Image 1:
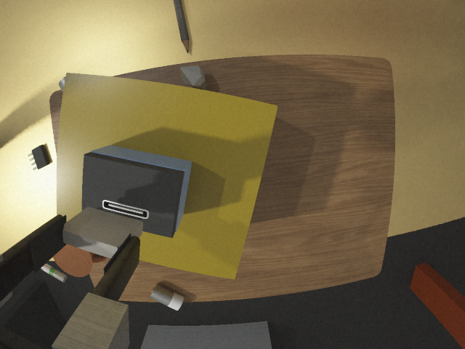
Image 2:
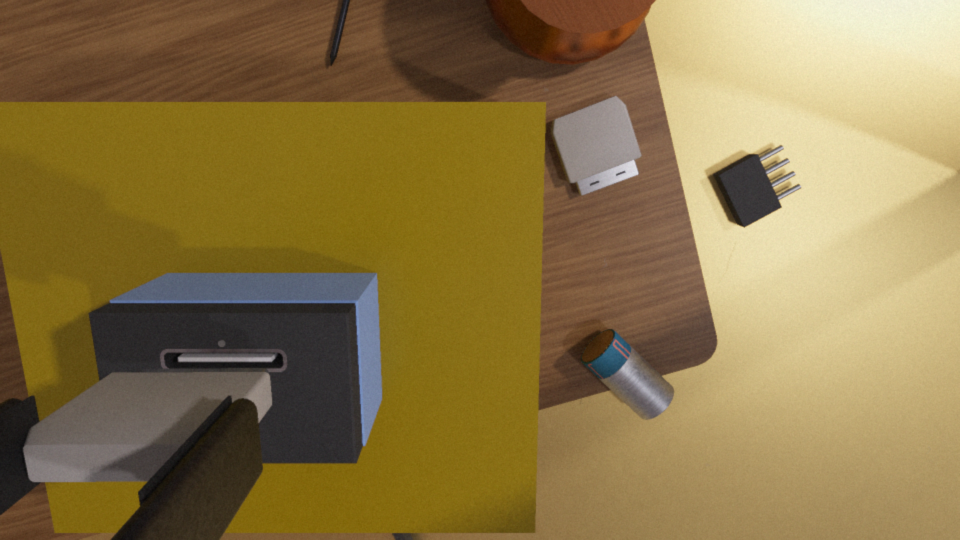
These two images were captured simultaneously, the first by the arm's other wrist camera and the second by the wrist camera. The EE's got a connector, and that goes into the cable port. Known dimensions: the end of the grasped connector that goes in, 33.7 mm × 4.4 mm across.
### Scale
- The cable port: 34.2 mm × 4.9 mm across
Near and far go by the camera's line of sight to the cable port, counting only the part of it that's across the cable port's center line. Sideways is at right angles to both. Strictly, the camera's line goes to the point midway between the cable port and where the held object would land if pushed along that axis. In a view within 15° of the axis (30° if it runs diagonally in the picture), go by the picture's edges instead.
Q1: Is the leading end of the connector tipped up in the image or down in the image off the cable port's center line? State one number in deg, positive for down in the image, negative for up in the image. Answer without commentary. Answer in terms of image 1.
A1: 0

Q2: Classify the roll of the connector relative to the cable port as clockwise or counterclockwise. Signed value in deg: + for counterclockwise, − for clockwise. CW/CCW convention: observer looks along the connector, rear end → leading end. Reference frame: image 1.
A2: 0

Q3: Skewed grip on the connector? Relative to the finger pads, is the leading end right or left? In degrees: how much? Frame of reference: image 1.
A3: 0°

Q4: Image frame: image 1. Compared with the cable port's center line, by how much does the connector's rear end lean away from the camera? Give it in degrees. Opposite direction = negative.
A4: 0

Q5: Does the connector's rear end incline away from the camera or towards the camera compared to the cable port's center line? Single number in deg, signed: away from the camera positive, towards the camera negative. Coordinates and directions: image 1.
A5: 0

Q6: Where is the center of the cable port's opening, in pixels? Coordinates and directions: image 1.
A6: (124, 209)

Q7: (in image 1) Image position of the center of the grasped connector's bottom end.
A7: (119, 215)

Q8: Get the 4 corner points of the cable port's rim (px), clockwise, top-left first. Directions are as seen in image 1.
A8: (103, 200), (147, 211), (146, 217), (103, 207)

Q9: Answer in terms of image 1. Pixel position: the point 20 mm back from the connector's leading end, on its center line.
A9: (106, 227)

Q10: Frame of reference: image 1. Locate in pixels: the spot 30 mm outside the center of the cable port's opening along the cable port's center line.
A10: (107, 226)

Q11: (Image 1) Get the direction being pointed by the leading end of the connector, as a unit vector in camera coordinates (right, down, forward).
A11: [0.01, -0.23, 0.97]

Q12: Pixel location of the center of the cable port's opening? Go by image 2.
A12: (223, 360)

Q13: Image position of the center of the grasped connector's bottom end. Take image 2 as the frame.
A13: (206, 375)

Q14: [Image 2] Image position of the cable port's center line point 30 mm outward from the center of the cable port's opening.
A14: (171, 408)

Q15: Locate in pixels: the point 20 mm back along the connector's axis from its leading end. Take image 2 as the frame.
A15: (170, 409)

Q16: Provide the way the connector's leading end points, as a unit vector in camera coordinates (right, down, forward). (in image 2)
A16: [-0.01, -0.23, 0.97]

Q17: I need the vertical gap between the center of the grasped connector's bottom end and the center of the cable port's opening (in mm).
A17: 11

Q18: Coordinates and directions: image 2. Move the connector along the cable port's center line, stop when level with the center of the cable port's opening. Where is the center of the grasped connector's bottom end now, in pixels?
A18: (223, 360)

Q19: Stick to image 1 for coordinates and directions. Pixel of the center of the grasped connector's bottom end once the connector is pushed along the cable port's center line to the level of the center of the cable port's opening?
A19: (124, 209)
